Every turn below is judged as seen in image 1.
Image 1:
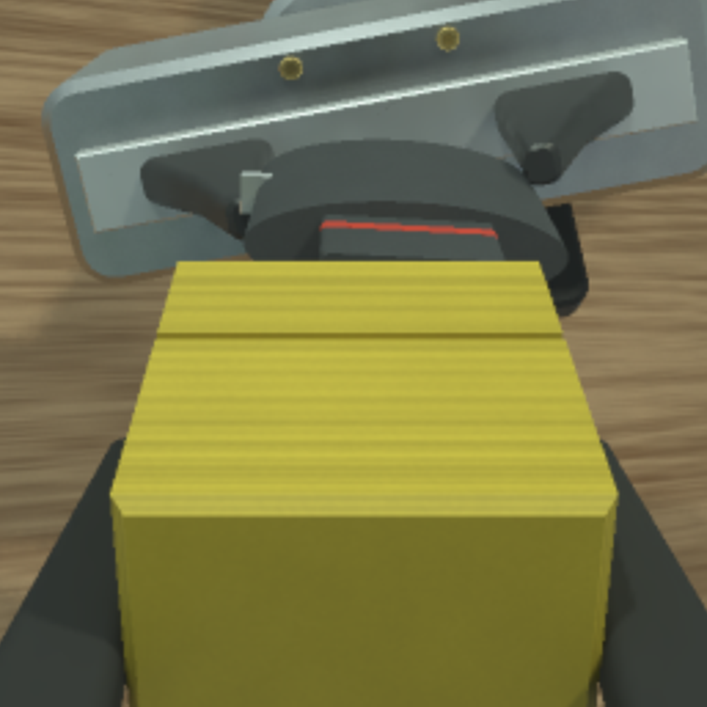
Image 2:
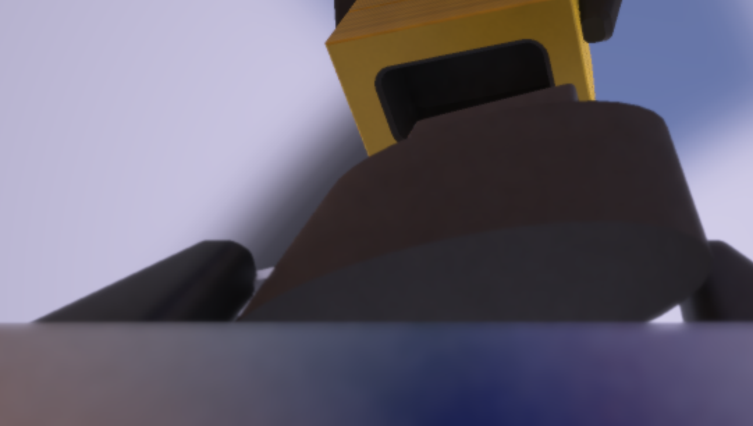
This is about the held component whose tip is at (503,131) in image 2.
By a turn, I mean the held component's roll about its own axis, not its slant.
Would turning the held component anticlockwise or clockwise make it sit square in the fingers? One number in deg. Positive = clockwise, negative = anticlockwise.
-14

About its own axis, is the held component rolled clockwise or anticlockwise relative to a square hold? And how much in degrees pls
clockwise, 14°

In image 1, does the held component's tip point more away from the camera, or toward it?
toward
